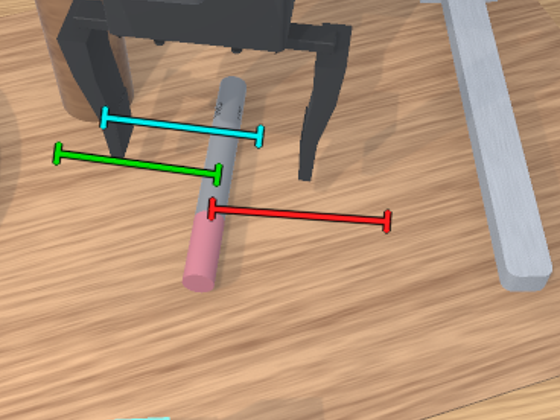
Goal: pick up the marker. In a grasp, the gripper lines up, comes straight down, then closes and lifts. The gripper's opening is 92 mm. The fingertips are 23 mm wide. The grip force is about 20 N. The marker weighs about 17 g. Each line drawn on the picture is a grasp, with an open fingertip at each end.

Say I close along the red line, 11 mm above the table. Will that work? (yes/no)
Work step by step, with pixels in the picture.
Open fingertips: [211, 208] and [387, 221]
Way in: a finger hits the marker at [207, 220].
Answer: no
